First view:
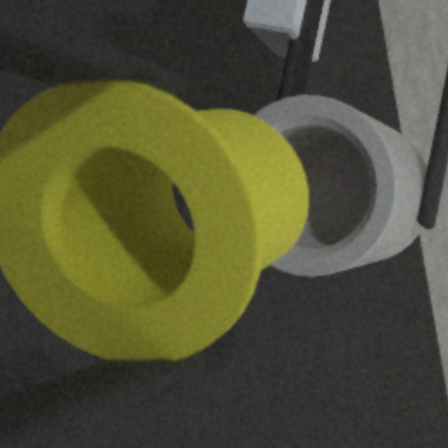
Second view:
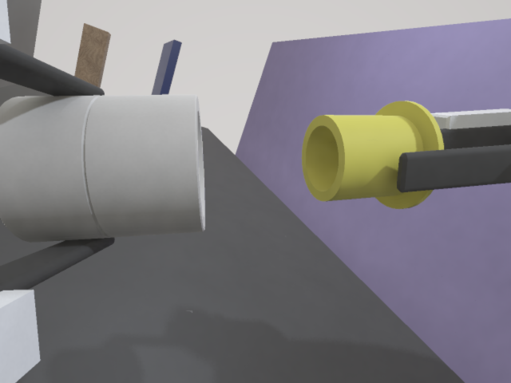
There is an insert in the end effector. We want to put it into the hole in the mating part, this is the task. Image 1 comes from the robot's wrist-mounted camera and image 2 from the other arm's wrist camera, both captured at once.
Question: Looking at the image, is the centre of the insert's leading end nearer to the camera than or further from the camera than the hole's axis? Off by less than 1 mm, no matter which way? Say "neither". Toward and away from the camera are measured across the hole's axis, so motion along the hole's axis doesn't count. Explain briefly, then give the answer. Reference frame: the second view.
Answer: The second view: leading end at x=320, y=158, hole at x=201, y=164
The first view: leading end at x=230, y=192, hole at x=307, y=186
Let g be the gap along the axis, d the offset away from the second view's camera, and s the offset downward in the second view
s ≈ -0.3 mm
In the second view it looks 40.0 mm out along the axis: 1.0 g + 0.04 d = 40.0
In the first view it looks 2.5 mm across the axis (down is positive): 1.0 d - 0.07 s = 2.5
Solving: g = 39.9 mm, d = 2.5 mm
Answer: further

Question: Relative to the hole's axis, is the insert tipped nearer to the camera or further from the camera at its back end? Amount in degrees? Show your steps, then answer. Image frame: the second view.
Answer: Leading end at x=320, y=158
30 mm back along its center line: x=393, y=156
If it were straight, that would be at x=403, y=155
The difference has a component of 8.8 px further from the camera
At about 1.56 px/mm, that's 8.8 / 1.56 = 5.6 mm
Its back end leans asin(5.6 / 30) = 11° that way, so its leading end points nearer to the camera
Answer: further, 11°
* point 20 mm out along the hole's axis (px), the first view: x=274, y=183
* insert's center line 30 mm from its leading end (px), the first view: x=128, y=226
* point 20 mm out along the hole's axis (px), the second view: x=263, y=162
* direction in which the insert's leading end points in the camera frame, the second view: [-0.95, 0.06, -0.30]
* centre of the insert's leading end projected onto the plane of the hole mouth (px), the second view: x=201, y=163
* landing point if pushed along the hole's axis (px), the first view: x=307, y=197

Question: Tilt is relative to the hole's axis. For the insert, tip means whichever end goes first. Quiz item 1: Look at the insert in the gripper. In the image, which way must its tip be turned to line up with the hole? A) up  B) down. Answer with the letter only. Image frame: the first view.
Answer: B

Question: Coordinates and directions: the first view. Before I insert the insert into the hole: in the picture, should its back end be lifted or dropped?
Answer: Lifted
